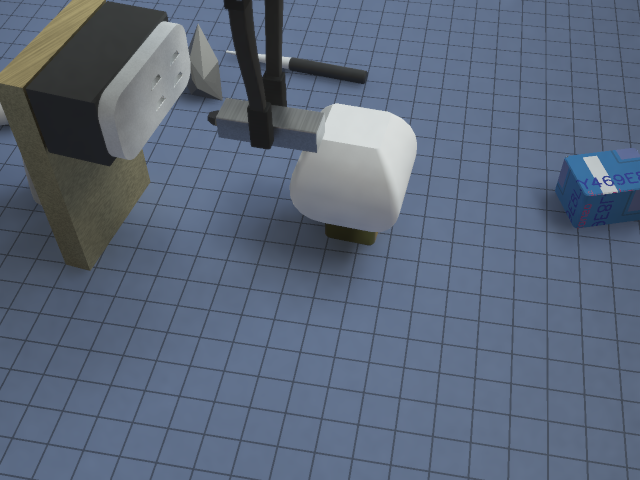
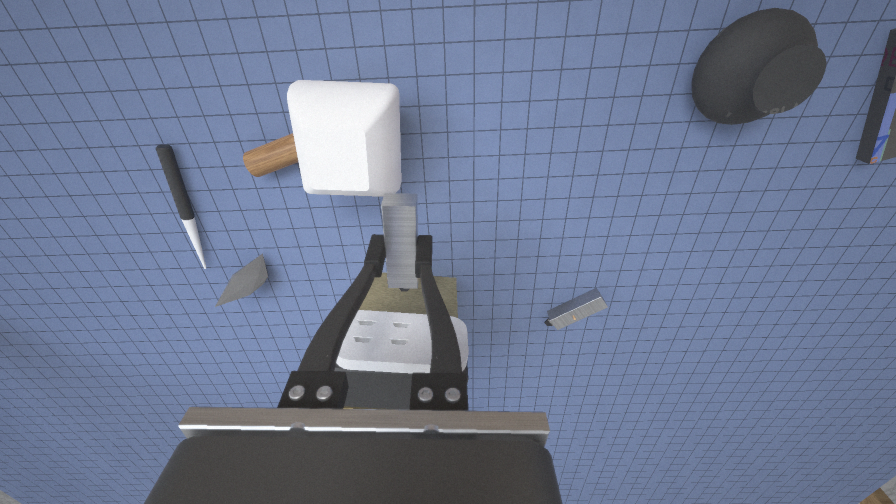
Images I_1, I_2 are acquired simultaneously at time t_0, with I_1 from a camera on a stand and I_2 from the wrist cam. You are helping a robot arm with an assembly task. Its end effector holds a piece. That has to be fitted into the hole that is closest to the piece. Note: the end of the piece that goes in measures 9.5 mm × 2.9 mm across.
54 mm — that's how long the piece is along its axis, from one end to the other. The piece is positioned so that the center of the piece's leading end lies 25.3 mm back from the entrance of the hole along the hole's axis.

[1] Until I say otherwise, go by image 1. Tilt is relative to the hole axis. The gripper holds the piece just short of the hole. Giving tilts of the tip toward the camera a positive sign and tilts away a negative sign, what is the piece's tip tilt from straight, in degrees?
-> +3°

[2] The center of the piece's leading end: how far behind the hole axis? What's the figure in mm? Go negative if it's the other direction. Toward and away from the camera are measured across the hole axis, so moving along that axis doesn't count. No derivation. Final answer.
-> 0.0

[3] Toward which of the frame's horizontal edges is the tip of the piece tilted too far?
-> Toward the bottom edge

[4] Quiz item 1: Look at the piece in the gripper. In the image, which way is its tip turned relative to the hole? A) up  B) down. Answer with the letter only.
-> B
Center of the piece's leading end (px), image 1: (208, 115)
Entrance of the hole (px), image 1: (160, 102)
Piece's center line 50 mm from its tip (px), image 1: (312, 131)
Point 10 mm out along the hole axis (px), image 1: (179, 106)
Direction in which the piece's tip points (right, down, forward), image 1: [-0.97, -0.17, 0.16]
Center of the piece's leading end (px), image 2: (404, 290)
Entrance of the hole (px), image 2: (401, 325)
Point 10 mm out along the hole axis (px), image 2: (401, 312)
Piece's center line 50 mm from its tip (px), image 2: (400, 207)
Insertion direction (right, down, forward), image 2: [-0.09, 0.82, 0.56]
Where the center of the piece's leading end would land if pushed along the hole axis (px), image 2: (402, 323)
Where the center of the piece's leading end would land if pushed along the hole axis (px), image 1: (159, 105)

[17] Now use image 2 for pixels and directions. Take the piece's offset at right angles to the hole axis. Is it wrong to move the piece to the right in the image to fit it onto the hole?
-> Yes

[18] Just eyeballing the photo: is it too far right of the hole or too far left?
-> It's too far right.
